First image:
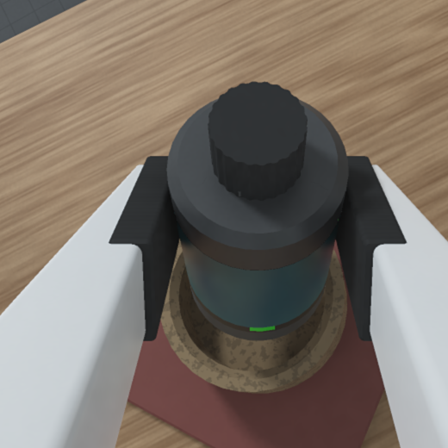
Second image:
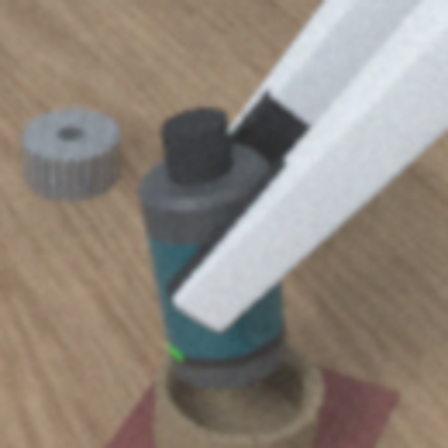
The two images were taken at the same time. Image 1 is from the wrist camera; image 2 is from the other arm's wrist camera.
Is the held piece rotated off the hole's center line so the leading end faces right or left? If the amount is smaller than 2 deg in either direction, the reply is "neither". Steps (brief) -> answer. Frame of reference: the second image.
Leading end at [229, 359]
50 mm back along its center line: [203, 190]
If it were straight, that would be at [247, 201]
The difference has a component of 45.8 px left
At about 4.26 px/mm, that's 45.8 / 4.26 = 10.8 mm
Its rear end leans asin(10.8 / 50) = 12° that way, so its leading end points right
Answer: right

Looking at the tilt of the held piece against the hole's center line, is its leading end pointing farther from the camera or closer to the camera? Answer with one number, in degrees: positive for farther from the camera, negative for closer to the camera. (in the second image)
-7

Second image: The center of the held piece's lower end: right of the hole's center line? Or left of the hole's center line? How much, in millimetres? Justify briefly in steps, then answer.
Leading end at [229, 359], hole at [238, 383]
Gap along the axis ≈ 6.2 mm
Pushed straight in, it lands at [227, 376]
Its miss has a component of 11.5 px left
Scale that way ≈ 3.71 px/mm
Offset = 11.5 / 3.71 = 3.1 mm
Answer: 3.1 mm left

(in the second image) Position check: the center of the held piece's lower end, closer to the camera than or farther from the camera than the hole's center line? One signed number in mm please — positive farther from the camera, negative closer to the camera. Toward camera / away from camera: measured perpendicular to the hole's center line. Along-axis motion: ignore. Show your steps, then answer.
Leading end at [229, 359], hole at [238, 383]
Gap along the axis ≈ 6.2 mm
Pushed straight in, it lands at [227, 376]
Its miss has a component of 6.0 px farther from the camera
Scale that way ≈ 2.52 px/mm
Offset = 6.0 / 2.52 = 2.4 mm
Answer: +2.4
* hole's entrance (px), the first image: [249, 291]
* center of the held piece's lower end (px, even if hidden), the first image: [257, 275]
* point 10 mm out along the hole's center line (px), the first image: [243, 285]
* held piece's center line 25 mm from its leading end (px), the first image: [257, 231]
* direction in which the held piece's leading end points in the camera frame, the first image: [0.00, 0.54, 0.84]
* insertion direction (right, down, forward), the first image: [0.14, 0.35, 0.92]
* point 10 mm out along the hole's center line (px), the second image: [242, 356]
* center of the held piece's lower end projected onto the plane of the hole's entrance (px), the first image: [261, 279]

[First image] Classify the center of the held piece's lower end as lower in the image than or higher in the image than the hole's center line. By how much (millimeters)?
2.8 mm higher
